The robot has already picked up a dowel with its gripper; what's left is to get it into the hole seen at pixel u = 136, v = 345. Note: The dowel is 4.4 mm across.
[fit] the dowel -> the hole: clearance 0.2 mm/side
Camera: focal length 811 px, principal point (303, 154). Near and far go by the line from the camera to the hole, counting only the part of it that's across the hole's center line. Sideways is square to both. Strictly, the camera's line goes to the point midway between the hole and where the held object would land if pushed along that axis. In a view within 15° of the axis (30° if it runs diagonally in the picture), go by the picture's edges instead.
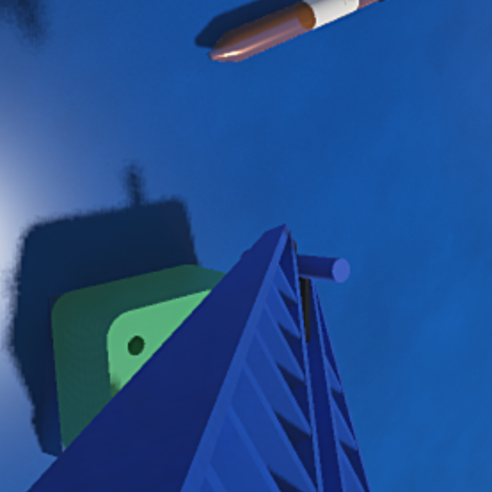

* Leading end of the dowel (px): (248, 260)
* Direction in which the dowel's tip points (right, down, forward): [-0.64, 0.03, 0.77]
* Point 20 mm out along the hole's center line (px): (181, 363)
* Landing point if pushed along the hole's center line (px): (143, 237)
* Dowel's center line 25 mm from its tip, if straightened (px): (330, 277)
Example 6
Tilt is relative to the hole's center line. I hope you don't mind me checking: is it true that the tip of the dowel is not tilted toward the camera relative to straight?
Yes
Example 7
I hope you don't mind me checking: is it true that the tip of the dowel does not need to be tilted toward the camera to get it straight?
No
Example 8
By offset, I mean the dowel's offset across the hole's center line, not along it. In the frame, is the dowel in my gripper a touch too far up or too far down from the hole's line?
up
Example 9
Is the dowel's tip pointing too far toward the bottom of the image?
Yes
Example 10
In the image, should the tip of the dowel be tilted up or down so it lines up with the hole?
up
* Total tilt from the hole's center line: 5°
